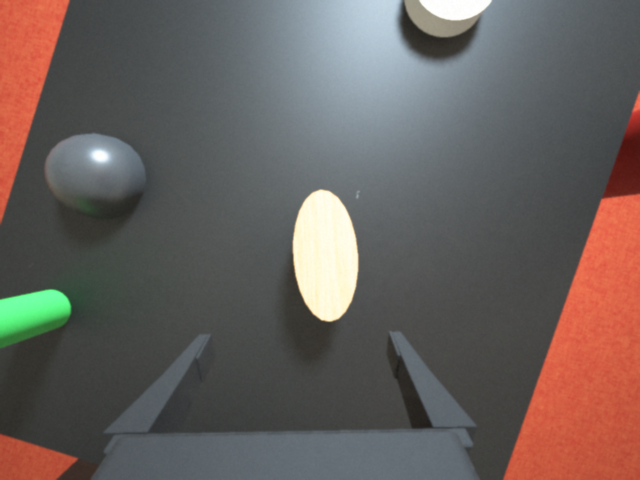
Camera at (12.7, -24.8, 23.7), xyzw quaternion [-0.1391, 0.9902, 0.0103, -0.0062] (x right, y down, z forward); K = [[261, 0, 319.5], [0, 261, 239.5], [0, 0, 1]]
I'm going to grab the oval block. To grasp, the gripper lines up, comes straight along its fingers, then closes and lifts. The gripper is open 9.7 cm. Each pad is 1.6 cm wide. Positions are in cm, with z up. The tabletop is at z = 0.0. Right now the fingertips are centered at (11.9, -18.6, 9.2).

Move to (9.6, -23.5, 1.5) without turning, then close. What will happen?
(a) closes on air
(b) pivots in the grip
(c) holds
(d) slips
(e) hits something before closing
c

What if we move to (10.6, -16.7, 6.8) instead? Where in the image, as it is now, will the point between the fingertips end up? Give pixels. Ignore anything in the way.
(314, 361)

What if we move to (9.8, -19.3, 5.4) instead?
(336, 320)

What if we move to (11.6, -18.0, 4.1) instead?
(307, 324)

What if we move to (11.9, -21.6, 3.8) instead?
(316, 276)

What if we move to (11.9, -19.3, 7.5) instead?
(305, 321)

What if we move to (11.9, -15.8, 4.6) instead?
(294, 353)

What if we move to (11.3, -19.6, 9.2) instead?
(316, 329)

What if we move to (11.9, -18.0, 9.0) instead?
(297, 353)
